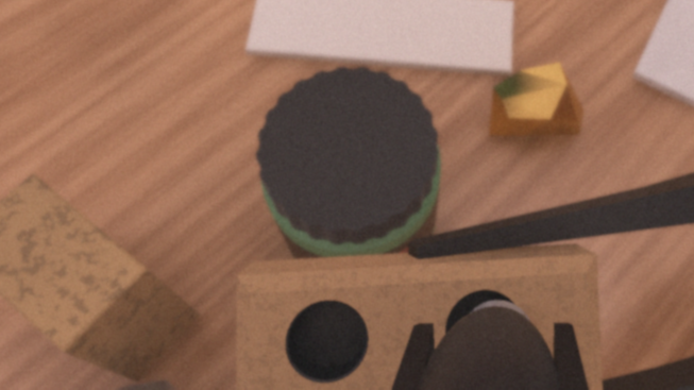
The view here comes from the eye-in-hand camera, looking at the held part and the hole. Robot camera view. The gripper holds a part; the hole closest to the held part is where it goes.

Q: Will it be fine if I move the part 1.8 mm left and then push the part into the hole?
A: Not yet. Tilt the part's tail end 10° right, pivoting on its tip. Then make that move, and push it straight in.
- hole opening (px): (484, 329)
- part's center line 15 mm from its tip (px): (494, 363)
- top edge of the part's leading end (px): (498, 305)
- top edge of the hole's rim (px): (484, 292)
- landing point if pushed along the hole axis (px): (496, 331)
